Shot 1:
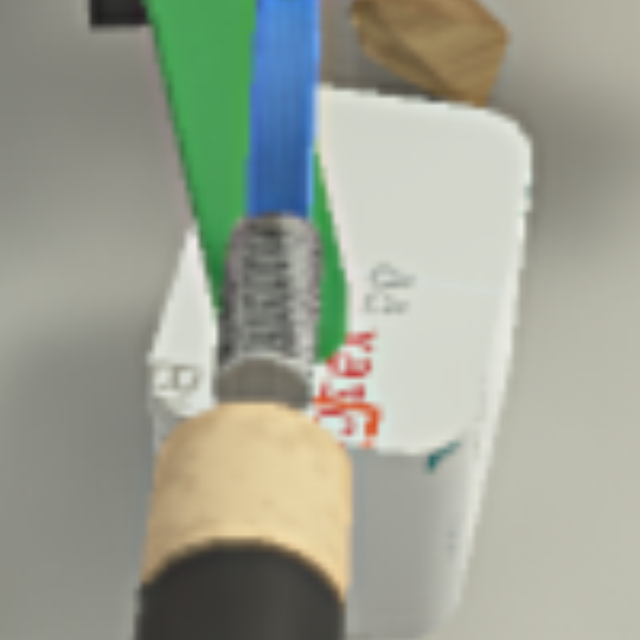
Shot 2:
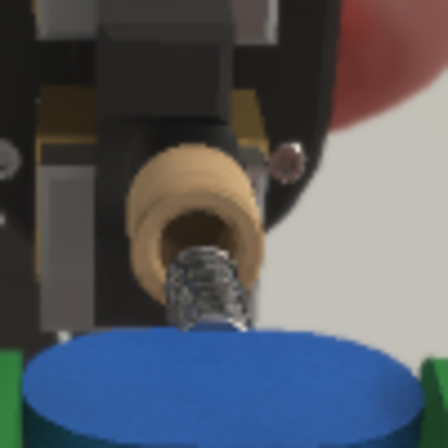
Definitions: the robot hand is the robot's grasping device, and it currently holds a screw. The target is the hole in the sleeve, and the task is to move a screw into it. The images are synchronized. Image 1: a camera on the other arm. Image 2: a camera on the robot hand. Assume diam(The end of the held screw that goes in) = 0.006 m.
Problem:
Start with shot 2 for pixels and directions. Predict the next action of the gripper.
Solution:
It's lined up and straight, so slide it straight in.
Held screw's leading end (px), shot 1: (261, 394)
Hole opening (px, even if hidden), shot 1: (254, 472)
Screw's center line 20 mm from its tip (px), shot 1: (280, 188)
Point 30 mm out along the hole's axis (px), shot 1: (283, 157)
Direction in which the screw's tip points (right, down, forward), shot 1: [-0.08, 0.74, -0.67]
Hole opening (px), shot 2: (197, 251)
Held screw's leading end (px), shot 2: (202, 281)
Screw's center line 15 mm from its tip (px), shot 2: (213, 360)
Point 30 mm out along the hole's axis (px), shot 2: (222, 411)
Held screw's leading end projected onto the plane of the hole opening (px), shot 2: (197, 250)
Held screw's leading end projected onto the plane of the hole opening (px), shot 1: (254, 472)
